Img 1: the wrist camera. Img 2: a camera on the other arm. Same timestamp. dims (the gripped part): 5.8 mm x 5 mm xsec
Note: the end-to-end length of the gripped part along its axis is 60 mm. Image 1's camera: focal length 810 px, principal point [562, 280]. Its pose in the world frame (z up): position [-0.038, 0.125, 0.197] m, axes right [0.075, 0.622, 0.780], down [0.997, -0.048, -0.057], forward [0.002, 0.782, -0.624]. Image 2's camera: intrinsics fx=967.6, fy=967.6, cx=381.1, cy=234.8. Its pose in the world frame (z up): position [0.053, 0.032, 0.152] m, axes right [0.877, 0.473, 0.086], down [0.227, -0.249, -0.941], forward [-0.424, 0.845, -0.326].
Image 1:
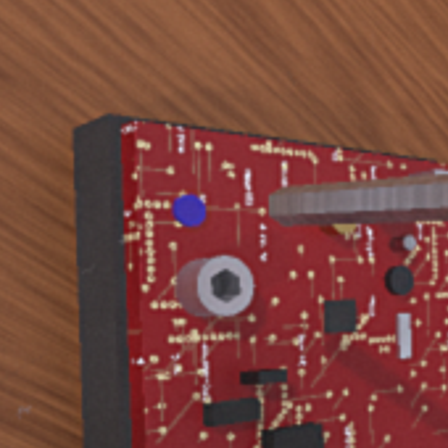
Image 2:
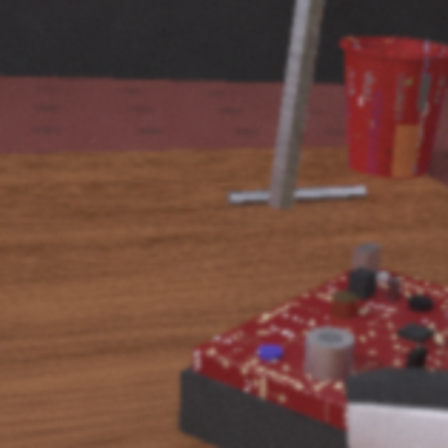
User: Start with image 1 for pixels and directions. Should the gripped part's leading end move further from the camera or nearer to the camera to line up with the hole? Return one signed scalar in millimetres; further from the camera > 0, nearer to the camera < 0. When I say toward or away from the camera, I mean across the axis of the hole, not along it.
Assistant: +5.4
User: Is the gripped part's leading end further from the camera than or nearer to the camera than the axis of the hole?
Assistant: nearer
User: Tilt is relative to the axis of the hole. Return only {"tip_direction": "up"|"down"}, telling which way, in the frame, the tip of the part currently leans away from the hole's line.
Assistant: {"tip_direction": "up"}
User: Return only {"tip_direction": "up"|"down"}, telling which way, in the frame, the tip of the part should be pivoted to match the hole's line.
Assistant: {"tip_direction": "down"}
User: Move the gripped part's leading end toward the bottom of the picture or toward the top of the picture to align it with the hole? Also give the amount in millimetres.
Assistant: down, 11.2 mm
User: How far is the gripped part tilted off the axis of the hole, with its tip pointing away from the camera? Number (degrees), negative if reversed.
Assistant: -1
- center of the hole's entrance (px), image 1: [226, 285]
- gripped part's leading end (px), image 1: [282, 206]
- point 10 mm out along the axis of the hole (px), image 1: [256, 282]
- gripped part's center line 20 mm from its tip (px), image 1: [372, 201]
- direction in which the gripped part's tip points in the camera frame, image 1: [-0.80, -0.02, 0.59]
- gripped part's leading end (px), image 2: [280, 206]
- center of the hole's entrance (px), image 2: [330, 337]
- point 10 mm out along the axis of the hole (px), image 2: [333, 295]
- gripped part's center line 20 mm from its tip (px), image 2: [294, 112]
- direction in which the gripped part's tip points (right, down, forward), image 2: [-0.17, 0.93, 0.33]
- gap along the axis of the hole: 29.5 mm
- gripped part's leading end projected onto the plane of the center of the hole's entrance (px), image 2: [273, 334]
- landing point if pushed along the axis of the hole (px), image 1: [184, 226]
